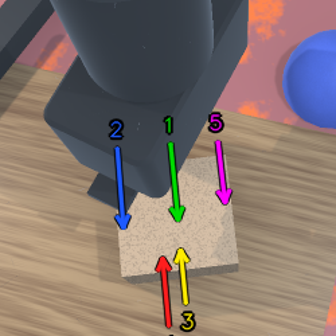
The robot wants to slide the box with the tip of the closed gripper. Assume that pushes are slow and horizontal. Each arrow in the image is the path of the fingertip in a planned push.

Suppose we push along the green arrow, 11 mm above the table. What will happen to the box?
It slides along with almost no turn.
